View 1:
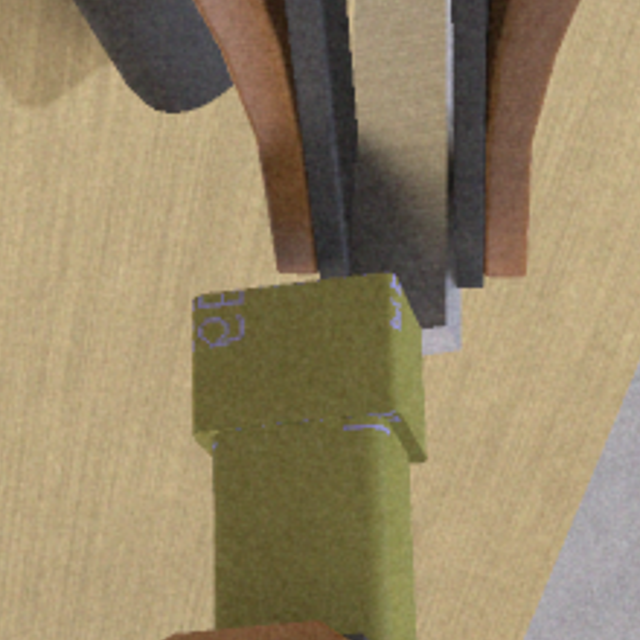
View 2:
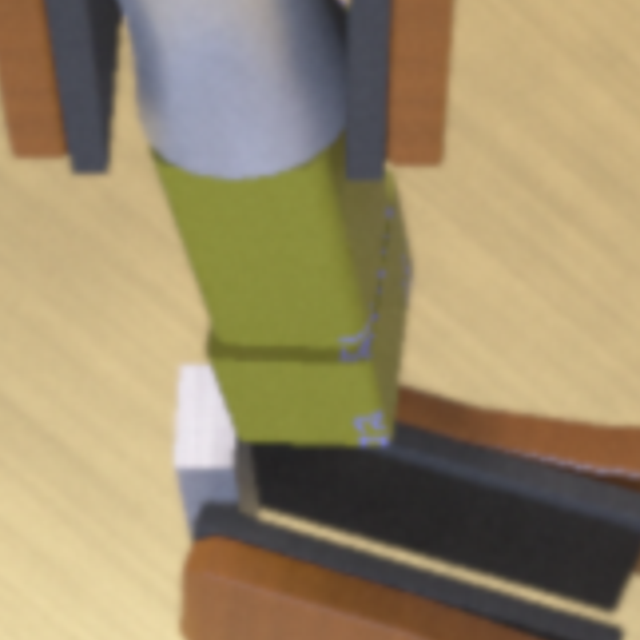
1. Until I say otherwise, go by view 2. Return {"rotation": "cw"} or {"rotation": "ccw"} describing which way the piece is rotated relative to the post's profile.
{"rotation": "cw"}
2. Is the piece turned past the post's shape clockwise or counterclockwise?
clockwise
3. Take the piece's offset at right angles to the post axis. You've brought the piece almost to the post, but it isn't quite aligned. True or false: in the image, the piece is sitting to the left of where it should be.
False
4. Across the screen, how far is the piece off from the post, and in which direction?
9.5 mm to the right
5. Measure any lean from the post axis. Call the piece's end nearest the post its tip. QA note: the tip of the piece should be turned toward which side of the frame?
Left
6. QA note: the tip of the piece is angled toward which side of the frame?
Right
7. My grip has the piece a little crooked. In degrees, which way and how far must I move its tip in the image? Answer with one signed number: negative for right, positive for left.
6°
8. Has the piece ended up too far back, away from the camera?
Yes
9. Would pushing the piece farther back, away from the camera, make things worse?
Yes
